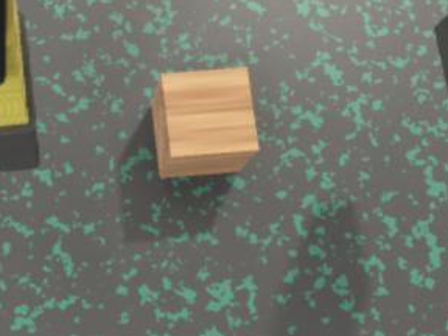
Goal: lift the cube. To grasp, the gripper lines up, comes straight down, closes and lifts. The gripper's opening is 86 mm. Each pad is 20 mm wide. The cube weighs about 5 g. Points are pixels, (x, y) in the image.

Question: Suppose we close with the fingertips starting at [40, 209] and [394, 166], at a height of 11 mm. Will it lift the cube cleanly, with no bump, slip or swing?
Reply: Yes.
